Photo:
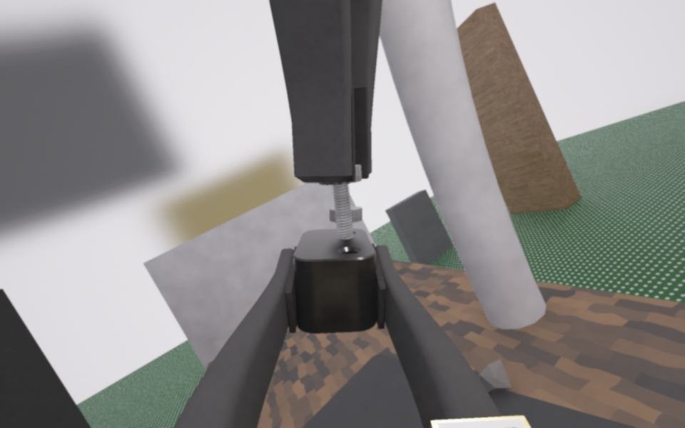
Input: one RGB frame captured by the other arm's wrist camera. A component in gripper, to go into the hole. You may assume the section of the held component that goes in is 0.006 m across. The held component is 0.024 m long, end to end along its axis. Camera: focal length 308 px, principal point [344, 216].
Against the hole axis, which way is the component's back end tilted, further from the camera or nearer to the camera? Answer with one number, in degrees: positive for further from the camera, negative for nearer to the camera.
-2
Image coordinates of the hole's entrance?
[349, 250]
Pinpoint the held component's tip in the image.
[345, 237]
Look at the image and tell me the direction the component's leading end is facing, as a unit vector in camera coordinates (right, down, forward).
[0.09, 0.97, 0.21]
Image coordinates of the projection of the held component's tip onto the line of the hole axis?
[349, 237]
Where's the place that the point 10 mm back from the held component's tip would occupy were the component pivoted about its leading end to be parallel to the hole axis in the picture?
[344, 209]
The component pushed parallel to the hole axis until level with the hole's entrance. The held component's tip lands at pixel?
[345, 250]
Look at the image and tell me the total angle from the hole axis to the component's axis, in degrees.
4
